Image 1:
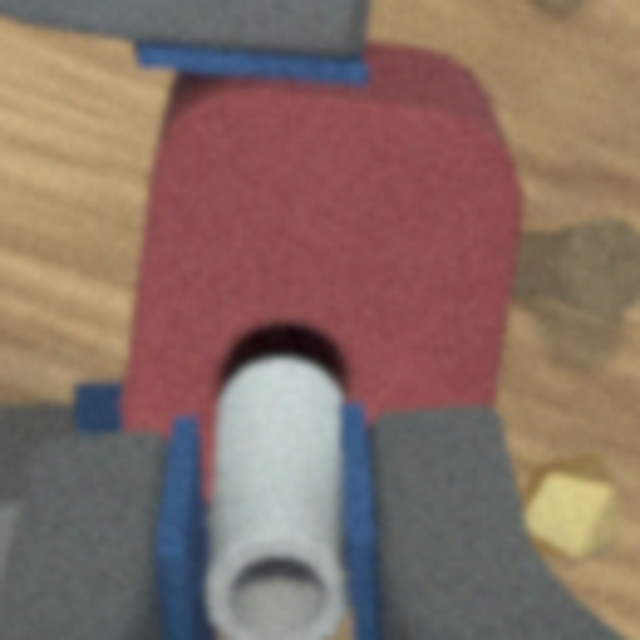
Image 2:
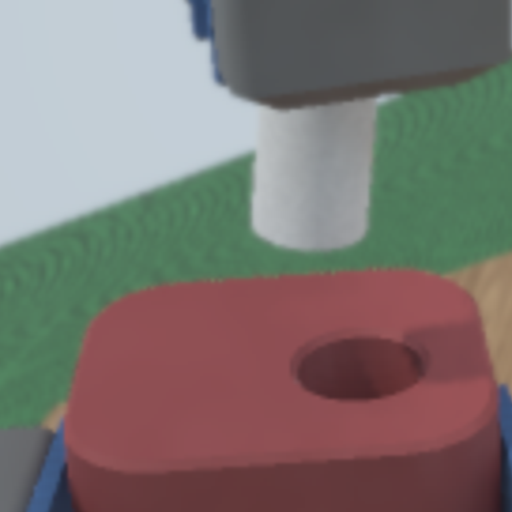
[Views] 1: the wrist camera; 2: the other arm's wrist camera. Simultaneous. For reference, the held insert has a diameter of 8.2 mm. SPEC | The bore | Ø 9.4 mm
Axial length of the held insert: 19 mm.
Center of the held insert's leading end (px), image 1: [281, 415]
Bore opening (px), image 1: [284, 388]
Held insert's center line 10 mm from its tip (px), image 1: [279, 504]
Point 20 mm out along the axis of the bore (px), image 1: [284, 520]
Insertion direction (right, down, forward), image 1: [-0.04, -0.15, 0.99]
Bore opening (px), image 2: [360, 362]
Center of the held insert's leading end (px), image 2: [309, 224]
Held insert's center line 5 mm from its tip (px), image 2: [313, 159]
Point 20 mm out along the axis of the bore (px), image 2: [345, 110]
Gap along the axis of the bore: 12 mm
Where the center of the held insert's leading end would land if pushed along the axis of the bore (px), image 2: [318, 369]
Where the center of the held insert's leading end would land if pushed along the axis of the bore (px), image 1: [282, 346]
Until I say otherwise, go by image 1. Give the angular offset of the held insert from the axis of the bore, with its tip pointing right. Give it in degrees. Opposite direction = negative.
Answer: 0
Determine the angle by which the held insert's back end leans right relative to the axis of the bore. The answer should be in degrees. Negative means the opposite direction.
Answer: 0
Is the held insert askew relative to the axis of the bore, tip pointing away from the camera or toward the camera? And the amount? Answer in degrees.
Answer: 7° toward
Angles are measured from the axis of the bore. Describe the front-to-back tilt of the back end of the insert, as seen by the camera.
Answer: Leaning away from the camera
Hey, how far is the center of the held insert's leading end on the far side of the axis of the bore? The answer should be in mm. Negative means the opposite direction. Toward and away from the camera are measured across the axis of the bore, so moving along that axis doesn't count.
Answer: -3
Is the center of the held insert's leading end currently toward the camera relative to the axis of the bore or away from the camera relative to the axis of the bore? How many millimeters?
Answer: 3 mm toward
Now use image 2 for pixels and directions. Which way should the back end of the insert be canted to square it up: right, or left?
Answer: It should be canted left.
